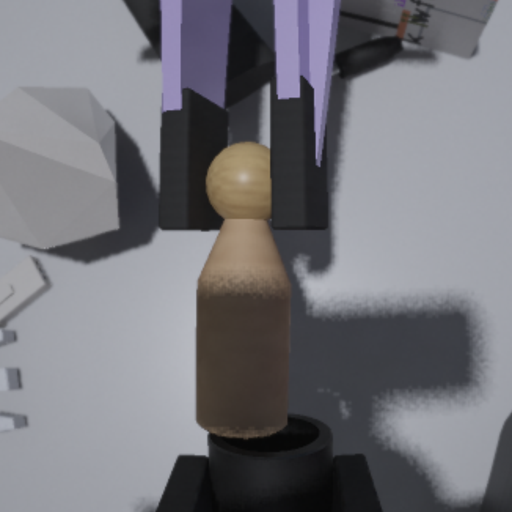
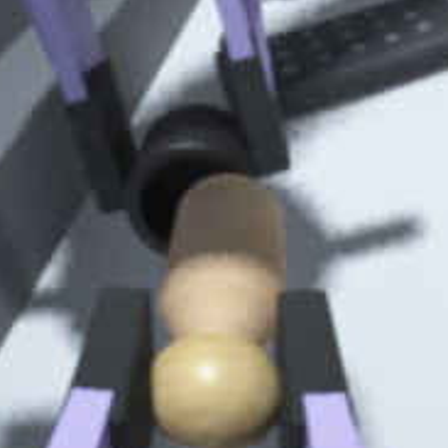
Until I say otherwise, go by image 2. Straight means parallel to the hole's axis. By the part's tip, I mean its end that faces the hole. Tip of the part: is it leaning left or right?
Right.
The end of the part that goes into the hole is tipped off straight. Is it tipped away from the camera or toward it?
toward
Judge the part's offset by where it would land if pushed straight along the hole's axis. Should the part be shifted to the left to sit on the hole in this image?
Yes
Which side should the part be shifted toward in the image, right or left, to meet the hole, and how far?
Left, 7 mm
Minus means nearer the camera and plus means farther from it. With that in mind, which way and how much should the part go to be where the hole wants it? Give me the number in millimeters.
-2 mm
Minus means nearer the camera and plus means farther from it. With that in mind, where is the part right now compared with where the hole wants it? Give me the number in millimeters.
+2 mm
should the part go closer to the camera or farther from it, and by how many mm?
closer to the camera, 2 mm
